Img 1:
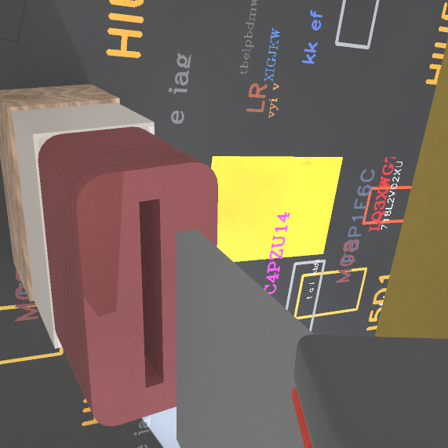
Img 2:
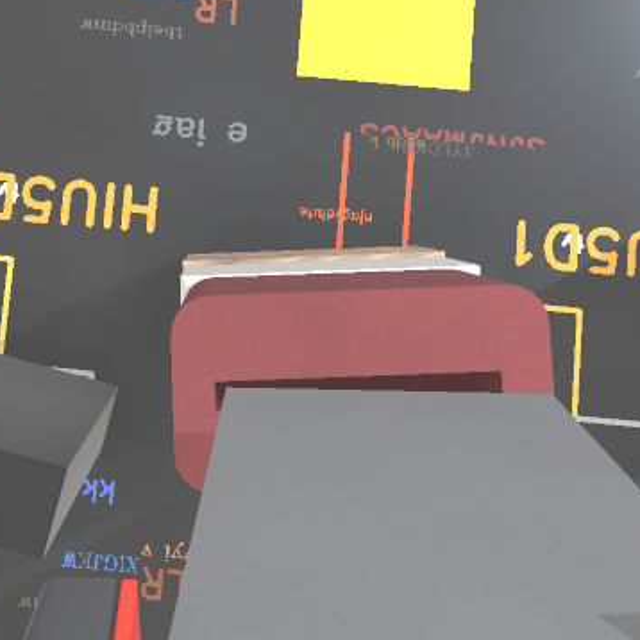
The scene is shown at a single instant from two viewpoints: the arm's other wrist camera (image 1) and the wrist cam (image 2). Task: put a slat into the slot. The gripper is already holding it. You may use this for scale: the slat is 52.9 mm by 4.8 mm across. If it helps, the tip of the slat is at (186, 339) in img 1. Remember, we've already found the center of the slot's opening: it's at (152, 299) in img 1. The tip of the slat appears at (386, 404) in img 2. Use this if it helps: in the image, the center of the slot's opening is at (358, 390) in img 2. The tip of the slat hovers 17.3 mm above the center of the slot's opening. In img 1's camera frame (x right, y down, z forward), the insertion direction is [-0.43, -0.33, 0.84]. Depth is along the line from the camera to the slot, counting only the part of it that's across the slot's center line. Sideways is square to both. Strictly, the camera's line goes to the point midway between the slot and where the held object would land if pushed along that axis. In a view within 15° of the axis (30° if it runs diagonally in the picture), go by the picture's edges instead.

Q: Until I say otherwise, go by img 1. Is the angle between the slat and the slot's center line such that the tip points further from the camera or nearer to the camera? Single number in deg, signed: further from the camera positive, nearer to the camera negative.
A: 7

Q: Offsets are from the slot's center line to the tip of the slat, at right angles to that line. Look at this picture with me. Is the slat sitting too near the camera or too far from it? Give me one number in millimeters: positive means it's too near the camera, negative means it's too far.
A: -2.4 mm

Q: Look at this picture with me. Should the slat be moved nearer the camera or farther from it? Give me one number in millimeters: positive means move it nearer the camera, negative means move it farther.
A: +2.4 mm

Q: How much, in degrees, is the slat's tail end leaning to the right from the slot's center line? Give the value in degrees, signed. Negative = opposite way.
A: -3

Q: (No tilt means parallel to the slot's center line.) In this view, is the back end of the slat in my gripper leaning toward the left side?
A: Yes

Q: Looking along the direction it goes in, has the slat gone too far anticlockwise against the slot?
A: No

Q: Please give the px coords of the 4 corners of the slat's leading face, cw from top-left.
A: (175, 231), (197, 229), (195, 434), (176, 439)

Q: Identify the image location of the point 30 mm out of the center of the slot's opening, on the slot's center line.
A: (205, 364)

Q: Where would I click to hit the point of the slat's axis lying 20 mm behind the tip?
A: (218, 387)

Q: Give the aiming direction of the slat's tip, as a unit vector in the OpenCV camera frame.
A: [-0.33, -0.27, 0.91]

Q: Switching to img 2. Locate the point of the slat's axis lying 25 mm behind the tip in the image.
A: (408, 470)

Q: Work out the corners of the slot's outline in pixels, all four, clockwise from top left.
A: (214, 381), (501, 371), (503, 399), (215, 410)

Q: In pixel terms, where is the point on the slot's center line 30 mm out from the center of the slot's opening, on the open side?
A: (390, 434)

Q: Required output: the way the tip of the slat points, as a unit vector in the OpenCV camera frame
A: [0.08, -0.03, 1.00]

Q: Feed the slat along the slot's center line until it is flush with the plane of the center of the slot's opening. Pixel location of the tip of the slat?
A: (368, 382)

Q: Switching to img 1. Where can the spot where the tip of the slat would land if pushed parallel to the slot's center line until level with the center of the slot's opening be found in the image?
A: (157, 304)

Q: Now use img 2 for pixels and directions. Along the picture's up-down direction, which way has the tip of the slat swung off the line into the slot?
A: Upward

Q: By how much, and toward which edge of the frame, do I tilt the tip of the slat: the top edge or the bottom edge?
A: 7° toward the bottom edge
